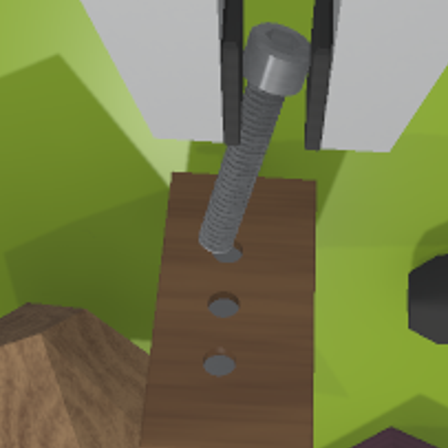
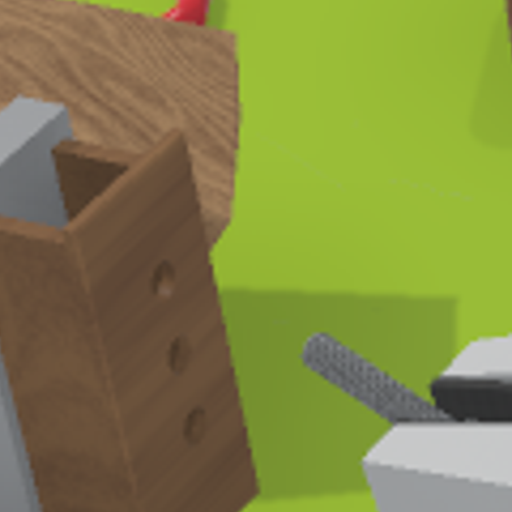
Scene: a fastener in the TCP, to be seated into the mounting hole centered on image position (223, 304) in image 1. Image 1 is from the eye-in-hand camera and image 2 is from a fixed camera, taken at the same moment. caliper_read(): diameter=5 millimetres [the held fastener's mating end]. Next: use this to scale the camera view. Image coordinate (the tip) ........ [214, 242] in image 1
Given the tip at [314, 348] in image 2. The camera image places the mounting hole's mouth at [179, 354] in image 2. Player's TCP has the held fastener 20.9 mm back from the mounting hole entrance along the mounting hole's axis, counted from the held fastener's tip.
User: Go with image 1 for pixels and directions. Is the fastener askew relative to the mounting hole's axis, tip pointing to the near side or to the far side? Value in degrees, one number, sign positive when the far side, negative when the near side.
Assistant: -10
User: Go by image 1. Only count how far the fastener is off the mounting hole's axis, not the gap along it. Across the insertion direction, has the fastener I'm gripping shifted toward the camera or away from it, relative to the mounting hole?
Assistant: It has shifted toward the camera.
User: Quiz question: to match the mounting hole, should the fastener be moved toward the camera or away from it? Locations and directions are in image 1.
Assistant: Away from it
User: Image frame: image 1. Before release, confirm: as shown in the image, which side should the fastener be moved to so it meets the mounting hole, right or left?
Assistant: Right
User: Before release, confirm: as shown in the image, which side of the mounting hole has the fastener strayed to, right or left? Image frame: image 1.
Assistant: Left
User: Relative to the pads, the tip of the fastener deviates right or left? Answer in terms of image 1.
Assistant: left
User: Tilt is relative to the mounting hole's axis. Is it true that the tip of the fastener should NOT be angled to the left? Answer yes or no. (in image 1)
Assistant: yes
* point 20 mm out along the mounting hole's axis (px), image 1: [222, 218]
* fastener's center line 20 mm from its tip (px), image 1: [256, 118]
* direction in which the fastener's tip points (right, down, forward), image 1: [-0.33, 0.61, 0.72]
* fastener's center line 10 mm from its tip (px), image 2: [370, 386]
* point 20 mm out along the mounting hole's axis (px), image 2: [312, 384]
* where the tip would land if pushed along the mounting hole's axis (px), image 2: [174, 317]
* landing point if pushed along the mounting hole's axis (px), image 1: [217, 330]
